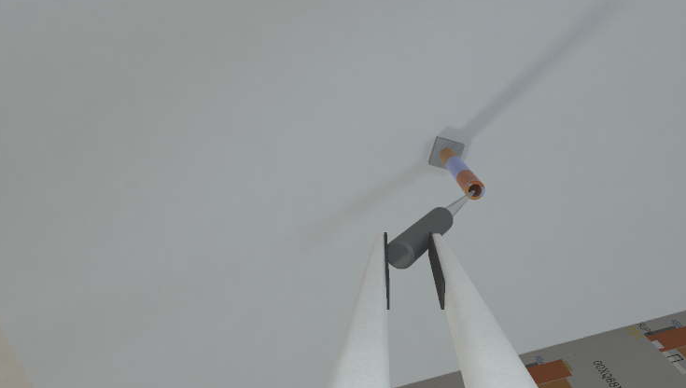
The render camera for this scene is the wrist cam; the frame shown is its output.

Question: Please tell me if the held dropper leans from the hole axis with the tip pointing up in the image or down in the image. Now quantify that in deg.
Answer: down, 2°
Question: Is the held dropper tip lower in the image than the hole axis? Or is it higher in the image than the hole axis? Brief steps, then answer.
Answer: Tip at (473, 191), hole at (475, 190)
Gap along the axis ≈ 9.8 mm
Pushed straight in, it lands at (469, 186)
Its miss has a component of 4.5 px up in the image
Scale that way ≈ 2.07 px/mm
Offset = 4.5 / 2.07 = 2.2 mm
So: higher
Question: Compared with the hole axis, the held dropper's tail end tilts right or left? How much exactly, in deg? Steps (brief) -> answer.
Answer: Tip at (473, 191)
50 mm back along its center line: (440, 219)
If it were straight, that would be at (501, 226)
The difference has a component of 58.2 px left
At about 2.69 px/mm, that's 58.2 / 2.69 = 21.6 mm
Its tail end leans asin(21.6 / 50) = 26° that way, so its tip points right
So: left, 26°
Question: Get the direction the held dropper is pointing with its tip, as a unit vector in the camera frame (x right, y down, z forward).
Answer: [0.40, -0.24, 0.88]
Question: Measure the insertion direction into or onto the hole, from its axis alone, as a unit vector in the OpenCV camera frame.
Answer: [-0.03, -0.29, 0.96]
